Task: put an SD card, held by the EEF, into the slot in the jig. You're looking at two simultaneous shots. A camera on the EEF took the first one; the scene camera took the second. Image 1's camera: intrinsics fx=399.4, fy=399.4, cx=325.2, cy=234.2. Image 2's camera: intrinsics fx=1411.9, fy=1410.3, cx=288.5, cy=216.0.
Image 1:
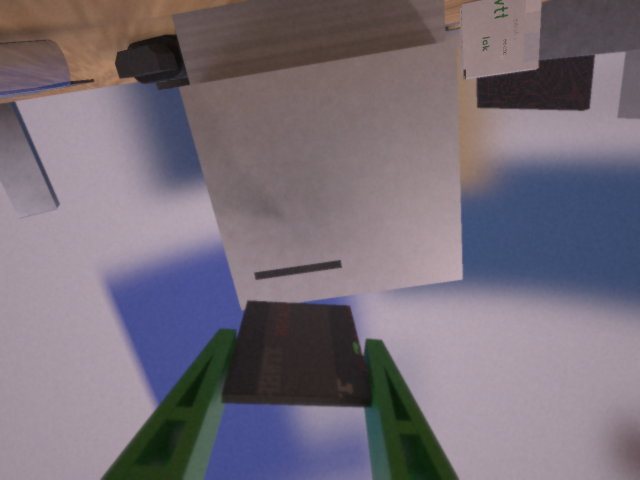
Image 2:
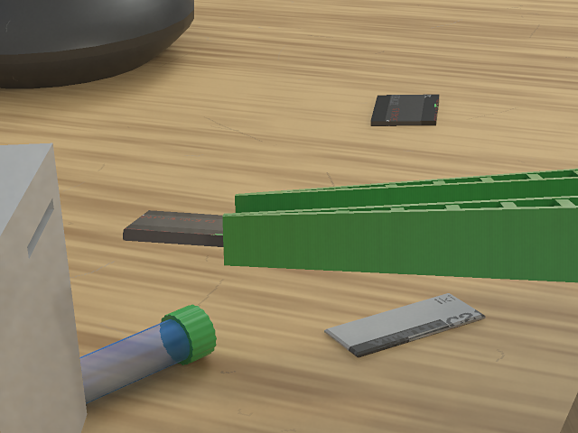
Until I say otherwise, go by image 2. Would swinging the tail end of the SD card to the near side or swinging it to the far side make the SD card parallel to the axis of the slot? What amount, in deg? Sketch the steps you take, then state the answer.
If it were straight, the SD card would be seen about 81° from end-on
It's seen about 79° from end-on
Its tail end leans 81 - 79 = 2° to the near side, so its leading end points to the far side
=> 2° to the far side
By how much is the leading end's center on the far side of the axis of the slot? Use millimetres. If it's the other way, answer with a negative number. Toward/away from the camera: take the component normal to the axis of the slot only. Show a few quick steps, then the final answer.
Image 2: leading end at x=135, y=224, slot at x=41, y=227
Image 1: leading end at x=298, y=306, slot at x=297, y=270
Let g be the gap along the axis, d the offset away from image 2's camera, and s the offset downward in image 2
s ≈ 0.2 mm
In image 2 it looks 17.3 mm out along the axis: 0.97 g + 0.22 d = 17.3
In image 1 it looks 1.2 mm across the axis (right is positive): -0.99 d + 0.11 s = 1.2
Solving: g = 18.1 mm, d = -1.2 mm
=> -1.2
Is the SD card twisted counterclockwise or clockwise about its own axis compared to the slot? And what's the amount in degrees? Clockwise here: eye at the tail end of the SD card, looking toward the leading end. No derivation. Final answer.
14° clockwise
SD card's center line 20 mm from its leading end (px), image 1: x=298, y=356
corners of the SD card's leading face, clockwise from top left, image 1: x=247, y=299, x=350, y=305, x=349, y=312, x=247, y=308
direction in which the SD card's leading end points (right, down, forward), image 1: [-0.06, -0.30, 0.95]
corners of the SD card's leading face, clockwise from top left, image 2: x=122, y=228, x=147, y=210, x=147, y=220, x=122, y=240
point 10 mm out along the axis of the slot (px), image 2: x=94, y=225
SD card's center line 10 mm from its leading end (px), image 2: x=188, y=228
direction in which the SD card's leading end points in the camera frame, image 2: [-0.99, -0.07, 0.08]
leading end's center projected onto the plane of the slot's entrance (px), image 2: x=39, y=228
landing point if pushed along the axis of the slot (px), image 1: x=302, y=270
